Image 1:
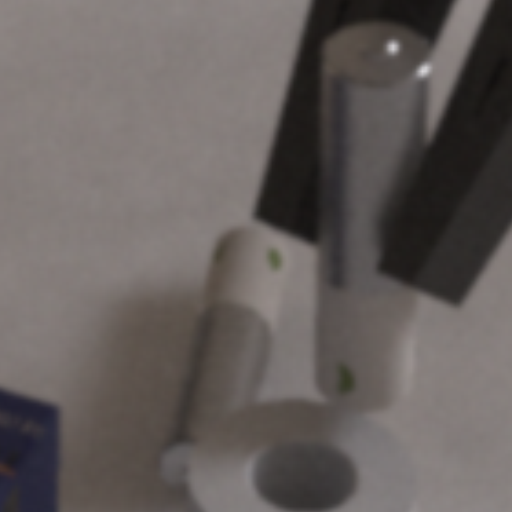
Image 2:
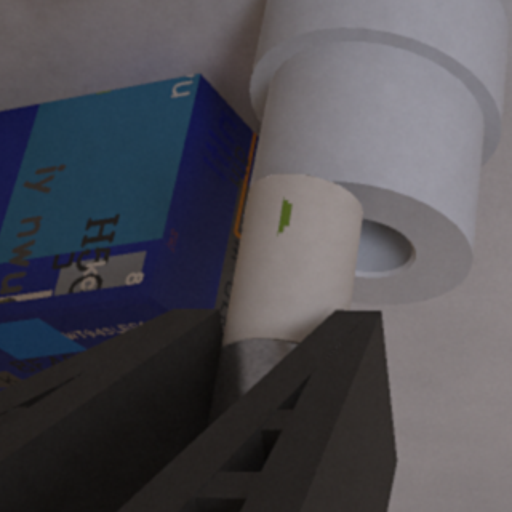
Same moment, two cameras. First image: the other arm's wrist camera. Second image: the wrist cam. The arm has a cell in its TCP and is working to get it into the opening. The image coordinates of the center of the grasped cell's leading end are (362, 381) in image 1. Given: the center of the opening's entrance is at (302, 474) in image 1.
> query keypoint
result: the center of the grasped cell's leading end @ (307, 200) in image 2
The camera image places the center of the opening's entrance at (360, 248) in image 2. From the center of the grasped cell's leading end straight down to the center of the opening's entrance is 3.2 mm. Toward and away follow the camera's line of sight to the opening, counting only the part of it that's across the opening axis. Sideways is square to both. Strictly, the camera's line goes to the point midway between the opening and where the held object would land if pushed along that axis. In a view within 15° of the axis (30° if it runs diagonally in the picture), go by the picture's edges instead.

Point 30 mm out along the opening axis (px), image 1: (324, 250)
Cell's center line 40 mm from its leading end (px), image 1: (375, 84)
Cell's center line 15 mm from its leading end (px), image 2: (285, 342)
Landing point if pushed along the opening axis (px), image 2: (311, 173)
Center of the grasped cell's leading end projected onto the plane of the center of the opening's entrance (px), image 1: (360, 403)
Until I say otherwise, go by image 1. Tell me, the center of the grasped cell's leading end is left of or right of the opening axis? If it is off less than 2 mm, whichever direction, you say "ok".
Right
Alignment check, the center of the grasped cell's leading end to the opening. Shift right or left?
Left
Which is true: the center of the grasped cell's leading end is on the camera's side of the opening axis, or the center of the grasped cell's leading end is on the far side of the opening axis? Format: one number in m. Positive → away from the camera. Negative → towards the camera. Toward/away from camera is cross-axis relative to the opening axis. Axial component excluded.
0.0124
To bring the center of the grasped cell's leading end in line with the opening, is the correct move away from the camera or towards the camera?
Towards
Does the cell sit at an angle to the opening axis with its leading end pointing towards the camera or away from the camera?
Away
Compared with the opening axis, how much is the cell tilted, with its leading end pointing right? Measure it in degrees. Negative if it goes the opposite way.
3
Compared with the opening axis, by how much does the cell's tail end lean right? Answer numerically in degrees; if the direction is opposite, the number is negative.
-3
